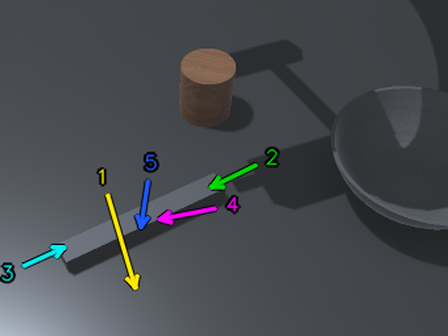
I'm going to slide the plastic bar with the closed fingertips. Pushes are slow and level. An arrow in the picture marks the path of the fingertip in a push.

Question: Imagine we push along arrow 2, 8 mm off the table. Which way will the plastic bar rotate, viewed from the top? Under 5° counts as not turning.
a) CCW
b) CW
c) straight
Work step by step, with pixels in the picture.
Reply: The push goes from (255, 165) to (211, 187).
In the picture, it goes mostly left.
The center of mass is at (144, 220).
The push's line passes through the center of mass.
Pushing left, through the center of mass, slides it with almost no turn.
Answer: c
